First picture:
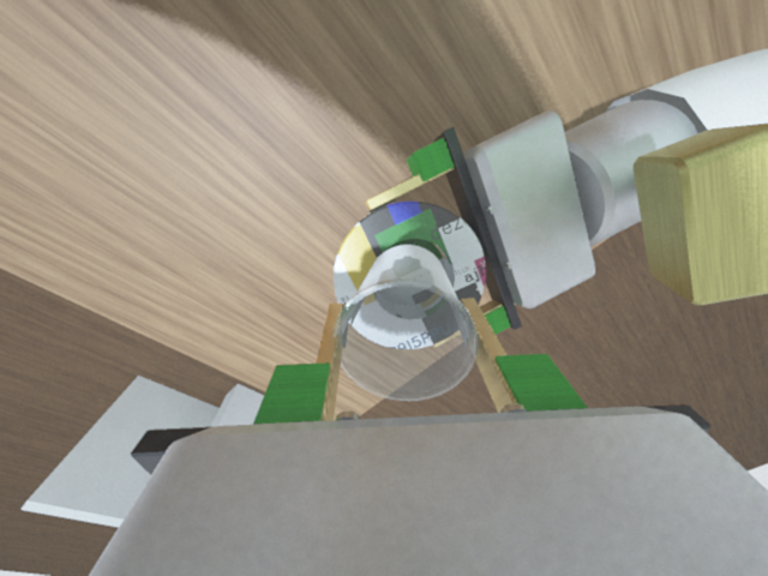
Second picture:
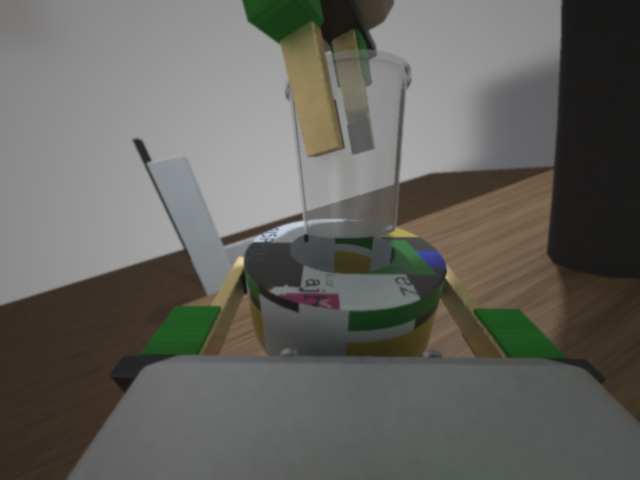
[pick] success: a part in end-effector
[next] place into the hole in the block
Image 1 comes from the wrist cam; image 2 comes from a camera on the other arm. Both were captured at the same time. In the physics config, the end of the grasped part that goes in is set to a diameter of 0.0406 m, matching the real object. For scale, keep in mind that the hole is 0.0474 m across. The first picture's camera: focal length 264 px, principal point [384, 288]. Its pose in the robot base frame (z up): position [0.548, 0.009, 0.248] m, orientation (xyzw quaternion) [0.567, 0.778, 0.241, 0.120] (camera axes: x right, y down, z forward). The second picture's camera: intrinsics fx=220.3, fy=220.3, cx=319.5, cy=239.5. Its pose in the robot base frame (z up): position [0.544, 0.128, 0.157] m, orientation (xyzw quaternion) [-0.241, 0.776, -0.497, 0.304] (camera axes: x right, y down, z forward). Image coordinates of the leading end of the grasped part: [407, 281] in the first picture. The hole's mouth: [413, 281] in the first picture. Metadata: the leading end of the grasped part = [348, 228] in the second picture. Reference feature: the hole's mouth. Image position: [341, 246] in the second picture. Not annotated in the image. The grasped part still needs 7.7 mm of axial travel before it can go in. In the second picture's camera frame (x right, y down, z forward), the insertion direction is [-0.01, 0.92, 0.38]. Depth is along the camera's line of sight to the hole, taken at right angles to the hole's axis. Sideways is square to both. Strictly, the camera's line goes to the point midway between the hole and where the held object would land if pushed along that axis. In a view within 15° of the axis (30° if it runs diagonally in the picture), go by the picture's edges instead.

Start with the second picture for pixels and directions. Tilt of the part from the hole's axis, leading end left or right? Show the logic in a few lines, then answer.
Leading end at [348, 228]
50 mm back along its center line: [346, 108]
If it were straight, that would be at [356, 101]
The difference has a component of 10.1 px left
At about 2.58 px/mm, that's 10.1 / 2.58 = 3.9 mm
Its back end leans asin(3.9 / 50) = 4° that way, so its leading end points right
Answer: Right
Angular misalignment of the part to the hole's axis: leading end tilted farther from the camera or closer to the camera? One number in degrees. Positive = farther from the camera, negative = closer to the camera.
-10
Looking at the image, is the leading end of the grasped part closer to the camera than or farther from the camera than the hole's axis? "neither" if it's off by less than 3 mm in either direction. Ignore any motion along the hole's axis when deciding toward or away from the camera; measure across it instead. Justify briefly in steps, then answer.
The second picture: leading end at [348, 228], hole at [341, 246]
The first picture: leading end at [407, 281], hole at [413, 281]
Let g be the gap along the axis, d the offset away from the second picture's camera, and s the offset to the right in the second picture
s ≈ 3.0 mm
In the second picture it looks 8.5 mm out along the axis: 0.91 g + 0.41 d - 0.01 s = 8.5
In the first picture it looks -3.1 mm across the axis (right is positive): -0.98 d + 0.17 s = -3.1
Solving: g = 7.7 mm, d = 3.7 mm
Answer: Farther
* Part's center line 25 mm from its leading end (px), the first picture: [405, 303]
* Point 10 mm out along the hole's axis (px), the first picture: [415, 286]
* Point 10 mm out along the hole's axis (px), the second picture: [342, 226]
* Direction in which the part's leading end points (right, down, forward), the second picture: [0.05, 0.98, 0.21]
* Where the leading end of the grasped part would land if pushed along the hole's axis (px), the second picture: [348, 244]
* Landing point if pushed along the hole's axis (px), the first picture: [405, 278]
